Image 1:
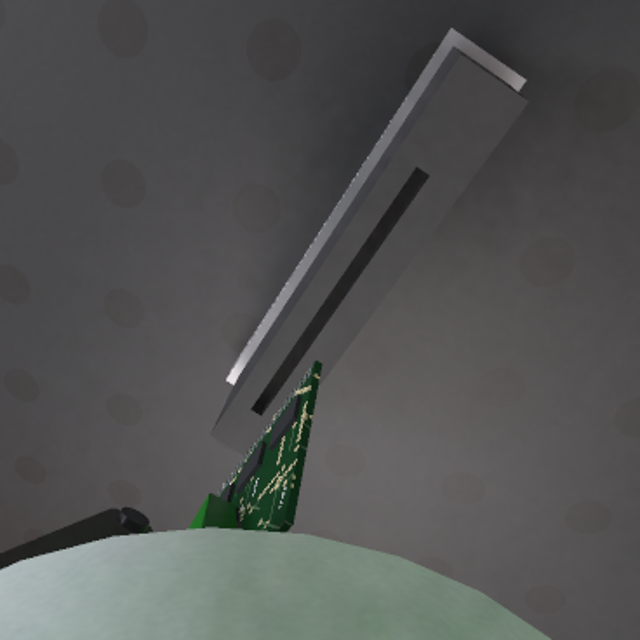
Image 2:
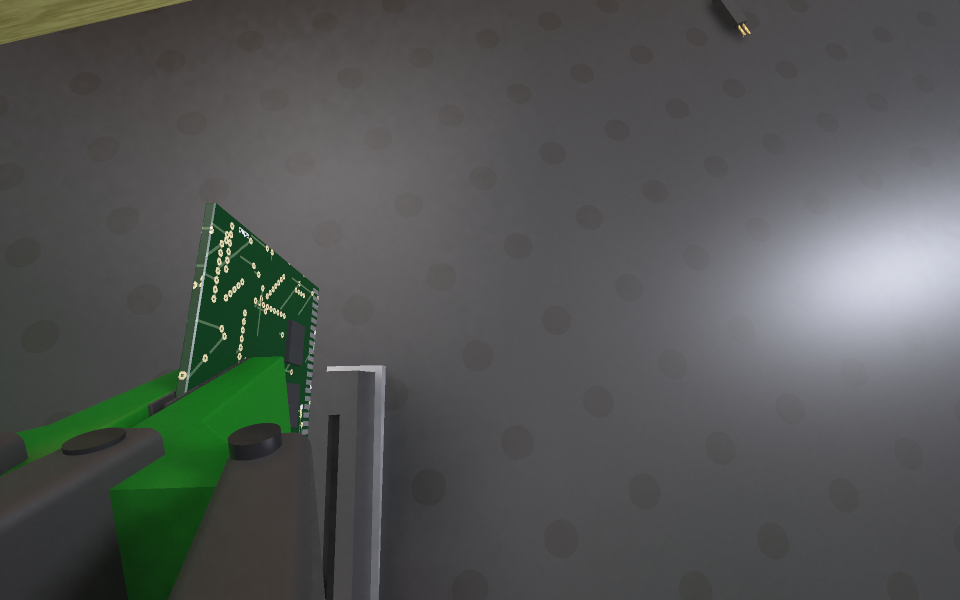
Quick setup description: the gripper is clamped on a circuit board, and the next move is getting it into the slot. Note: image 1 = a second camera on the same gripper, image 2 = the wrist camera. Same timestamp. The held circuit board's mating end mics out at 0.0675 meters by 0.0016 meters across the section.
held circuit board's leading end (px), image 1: (241, 464)
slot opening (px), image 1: (330, 305)
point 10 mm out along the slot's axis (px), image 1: (326, 321)
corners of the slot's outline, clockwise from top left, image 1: (416, 166), (430, 175), (261, 416), (250, 409)
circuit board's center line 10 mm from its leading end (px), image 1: (233, 493)
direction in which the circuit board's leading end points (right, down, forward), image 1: [0.18, -0.60, 0.78]
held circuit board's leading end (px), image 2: (306, 416)
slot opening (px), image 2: (329, 538)
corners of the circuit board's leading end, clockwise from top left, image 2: (313, 293), (319, 293), (298, 560), (291, 560)
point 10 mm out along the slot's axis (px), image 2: (319, 552)
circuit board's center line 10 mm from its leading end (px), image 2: (289, 416)
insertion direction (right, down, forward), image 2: [-0.09, 0.18, 0.98]
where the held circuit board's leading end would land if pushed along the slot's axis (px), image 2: (328, 409)
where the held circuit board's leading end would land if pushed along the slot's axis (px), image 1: (258, 420)

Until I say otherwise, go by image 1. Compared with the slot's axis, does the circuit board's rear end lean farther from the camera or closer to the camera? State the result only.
farther

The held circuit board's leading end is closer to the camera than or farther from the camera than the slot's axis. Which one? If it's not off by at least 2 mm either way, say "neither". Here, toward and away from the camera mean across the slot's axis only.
farther

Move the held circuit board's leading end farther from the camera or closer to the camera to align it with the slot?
closer

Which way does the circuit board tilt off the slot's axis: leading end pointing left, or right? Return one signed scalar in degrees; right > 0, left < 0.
-3

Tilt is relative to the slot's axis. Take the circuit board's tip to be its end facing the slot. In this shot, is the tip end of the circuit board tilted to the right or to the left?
It's tilted to the left.

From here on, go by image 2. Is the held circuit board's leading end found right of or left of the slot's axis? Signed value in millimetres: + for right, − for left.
-2.6

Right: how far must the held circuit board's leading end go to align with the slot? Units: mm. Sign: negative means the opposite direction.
2.6

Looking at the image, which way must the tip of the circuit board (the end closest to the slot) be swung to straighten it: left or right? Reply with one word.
left

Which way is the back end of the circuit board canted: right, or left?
It's canted left.
